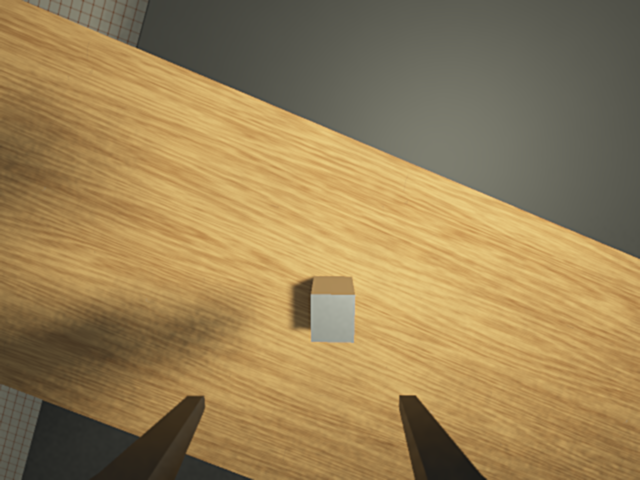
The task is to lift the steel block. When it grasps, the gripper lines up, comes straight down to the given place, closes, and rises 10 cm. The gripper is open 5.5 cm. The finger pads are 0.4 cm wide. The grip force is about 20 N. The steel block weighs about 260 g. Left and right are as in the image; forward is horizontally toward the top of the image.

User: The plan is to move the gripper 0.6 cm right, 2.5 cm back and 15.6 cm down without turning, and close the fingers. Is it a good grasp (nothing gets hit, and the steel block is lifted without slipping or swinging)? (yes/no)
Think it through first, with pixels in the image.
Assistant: Open fingertips: (285, 301) and (369, 301)
Their height above the table: 2.2 cm
Way in: clear.
The fingers overlap it by 1.9 cm from their tips.
Width at the pads: 2.6 cm
Once gripped, the pads press on it head-on.
Weight: about 260 g
Center of mass: (332, 307), 0.4 cm horizontally from the middle of where it's gripped
The pads can hold that.
Answer: yes

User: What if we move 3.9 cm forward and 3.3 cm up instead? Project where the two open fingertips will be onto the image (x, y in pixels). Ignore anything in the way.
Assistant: (143, 313) and (432, 311)

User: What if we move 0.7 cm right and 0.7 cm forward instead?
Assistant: (228, 378) and (425, 377)

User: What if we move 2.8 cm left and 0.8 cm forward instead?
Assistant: (103, 373) and (297, 372)

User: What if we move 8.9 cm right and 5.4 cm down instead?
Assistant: (463, 329) and (602, 328)

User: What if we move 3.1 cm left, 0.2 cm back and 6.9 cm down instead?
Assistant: (181, 317) and (304, 316)

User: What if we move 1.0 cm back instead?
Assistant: (206, 432) and (397, 433)

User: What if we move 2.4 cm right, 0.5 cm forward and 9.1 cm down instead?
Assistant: (307, 288) and (420, 287)

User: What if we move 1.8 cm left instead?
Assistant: (142, 400) and (334, 399)
